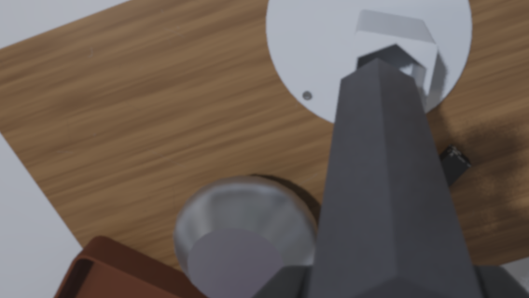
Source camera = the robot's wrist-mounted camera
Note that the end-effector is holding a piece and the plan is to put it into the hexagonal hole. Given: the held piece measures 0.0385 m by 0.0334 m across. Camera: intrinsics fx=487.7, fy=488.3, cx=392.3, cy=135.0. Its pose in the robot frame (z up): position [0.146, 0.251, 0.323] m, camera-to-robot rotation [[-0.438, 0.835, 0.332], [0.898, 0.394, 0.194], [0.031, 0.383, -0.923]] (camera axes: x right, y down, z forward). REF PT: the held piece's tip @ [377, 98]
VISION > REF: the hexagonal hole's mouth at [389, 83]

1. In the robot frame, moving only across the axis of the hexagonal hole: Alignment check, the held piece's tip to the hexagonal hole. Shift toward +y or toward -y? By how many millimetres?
6 mm +y

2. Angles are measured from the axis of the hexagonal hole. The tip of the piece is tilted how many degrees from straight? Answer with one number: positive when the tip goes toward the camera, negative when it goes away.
+2°

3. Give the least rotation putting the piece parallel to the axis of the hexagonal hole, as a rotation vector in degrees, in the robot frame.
[2, -1, 0]

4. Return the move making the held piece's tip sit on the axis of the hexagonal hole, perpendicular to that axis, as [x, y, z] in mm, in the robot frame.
[-1.3, 6.1, 0.0]

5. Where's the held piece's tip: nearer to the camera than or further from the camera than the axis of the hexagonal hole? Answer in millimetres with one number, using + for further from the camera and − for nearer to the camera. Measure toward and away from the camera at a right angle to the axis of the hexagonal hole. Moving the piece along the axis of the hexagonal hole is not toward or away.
-2

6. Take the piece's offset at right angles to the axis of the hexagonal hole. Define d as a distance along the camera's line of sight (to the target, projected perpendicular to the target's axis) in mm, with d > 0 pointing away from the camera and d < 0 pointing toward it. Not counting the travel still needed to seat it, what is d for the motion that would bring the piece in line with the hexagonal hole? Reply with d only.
2

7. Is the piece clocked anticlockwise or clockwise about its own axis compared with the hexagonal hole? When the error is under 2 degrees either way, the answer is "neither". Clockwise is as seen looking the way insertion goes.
anticlockwise

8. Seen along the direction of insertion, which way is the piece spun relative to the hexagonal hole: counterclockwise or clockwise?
It's spun counterclockwise.

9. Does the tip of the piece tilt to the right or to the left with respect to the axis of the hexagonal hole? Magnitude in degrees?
1 degree left

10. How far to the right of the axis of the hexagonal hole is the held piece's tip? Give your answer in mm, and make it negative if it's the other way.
-6

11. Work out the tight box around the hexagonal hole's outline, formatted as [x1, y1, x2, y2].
[352, 45, 426, 118]

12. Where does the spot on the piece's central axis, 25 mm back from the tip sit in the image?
[379, 119]

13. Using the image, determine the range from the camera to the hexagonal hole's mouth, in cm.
25.4 cm

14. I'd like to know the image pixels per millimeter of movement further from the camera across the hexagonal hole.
1.9

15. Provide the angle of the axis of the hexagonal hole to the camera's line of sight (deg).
16

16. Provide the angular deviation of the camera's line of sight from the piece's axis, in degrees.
20

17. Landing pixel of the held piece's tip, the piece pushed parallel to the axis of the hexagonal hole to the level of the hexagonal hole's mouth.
[377, 80]
